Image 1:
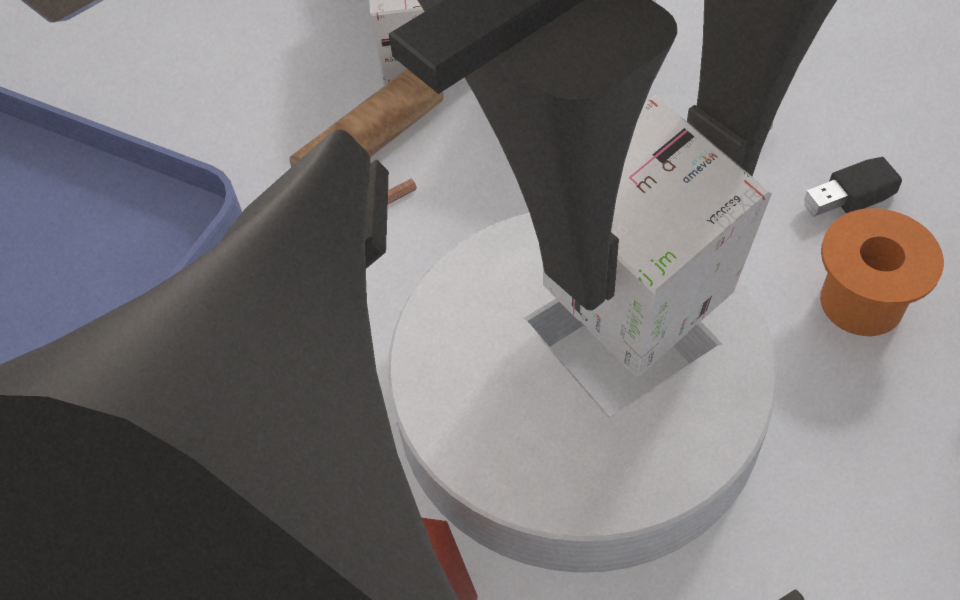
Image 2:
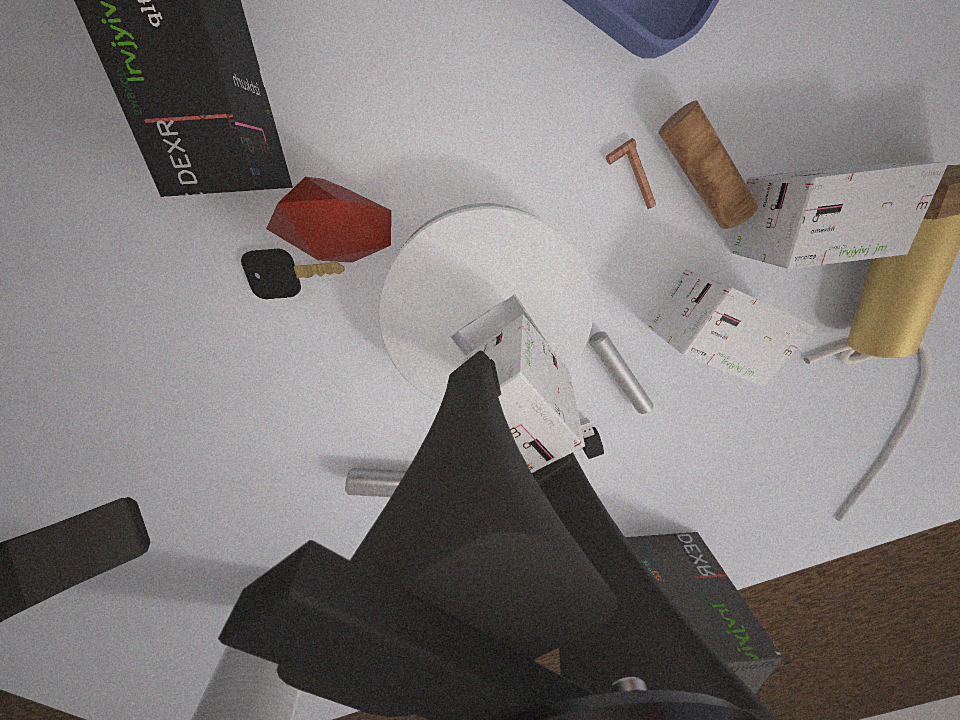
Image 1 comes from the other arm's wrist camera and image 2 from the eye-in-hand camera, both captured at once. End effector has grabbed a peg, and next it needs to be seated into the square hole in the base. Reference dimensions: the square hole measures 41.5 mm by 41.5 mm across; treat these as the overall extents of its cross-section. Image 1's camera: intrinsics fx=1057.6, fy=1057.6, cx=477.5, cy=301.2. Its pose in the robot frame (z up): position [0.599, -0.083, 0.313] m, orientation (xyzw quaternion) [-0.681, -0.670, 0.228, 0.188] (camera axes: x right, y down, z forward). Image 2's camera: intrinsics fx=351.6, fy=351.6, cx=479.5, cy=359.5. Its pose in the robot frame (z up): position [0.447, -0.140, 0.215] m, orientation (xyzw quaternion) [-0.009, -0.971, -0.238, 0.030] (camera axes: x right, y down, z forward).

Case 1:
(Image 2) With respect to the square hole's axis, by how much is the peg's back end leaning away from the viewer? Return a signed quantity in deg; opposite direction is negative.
-3
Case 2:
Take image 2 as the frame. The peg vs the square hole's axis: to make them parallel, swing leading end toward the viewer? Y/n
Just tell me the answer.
yes
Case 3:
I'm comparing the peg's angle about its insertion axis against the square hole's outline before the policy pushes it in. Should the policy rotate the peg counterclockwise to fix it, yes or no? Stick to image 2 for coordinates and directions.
No.
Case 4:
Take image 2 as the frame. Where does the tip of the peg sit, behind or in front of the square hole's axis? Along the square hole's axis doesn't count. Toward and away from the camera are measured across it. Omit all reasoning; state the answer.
behind
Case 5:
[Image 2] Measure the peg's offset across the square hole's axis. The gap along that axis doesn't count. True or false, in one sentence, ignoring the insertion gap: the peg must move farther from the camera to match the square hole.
False, it must not move farther from the camera.
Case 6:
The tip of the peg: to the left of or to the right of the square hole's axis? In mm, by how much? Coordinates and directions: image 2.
right, 4 mm
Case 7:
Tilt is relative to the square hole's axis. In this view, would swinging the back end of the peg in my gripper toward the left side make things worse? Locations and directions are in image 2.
Yes
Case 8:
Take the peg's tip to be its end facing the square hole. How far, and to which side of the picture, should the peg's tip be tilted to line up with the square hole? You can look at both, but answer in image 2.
10° to the left
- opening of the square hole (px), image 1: (621, 331)
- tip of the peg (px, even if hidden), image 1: (637, 289)
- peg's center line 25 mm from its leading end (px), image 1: (644, 253)
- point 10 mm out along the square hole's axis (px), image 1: (623, 313)
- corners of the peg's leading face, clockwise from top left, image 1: (546, 286), (638, 209), (729, 293), (636, 375)
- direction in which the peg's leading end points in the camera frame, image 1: [0.06, 0.40, 0.92]
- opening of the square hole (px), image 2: (502, 345)
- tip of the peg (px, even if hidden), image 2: (516, 363)
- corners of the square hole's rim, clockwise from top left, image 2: (450, 337), (513, 295), (551, 352), (491, 389)
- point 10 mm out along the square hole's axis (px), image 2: (504, 353)
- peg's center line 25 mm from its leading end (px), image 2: (514, 387)
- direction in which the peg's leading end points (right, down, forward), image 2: [0.12, -0.45, 0.88]
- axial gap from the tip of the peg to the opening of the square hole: 13 mm
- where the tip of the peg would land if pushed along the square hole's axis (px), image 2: (512, 352)
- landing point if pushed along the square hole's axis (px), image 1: (634, 314)
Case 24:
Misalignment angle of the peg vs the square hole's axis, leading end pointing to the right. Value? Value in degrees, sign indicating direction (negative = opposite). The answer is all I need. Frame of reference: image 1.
-1
